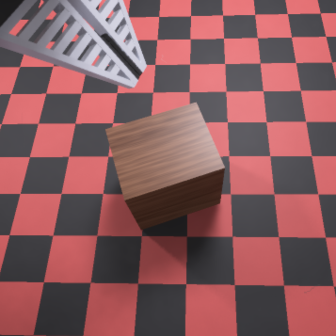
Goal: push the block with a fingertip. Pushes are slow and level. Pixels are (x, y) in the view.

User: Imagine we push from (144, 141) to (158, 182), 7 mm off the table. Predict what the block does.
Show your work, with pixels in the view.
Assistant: In the view, it goes mostly down.
The center of mass is at (167, 169). Projected to the push's height, it's at (170, 182).
The push's line passes left of the center of mass.
Pushing down, left of the center of mass, turns it counterclockwise.
Answer: It slides, and turns counterclockwise by about 25° (seen from above).
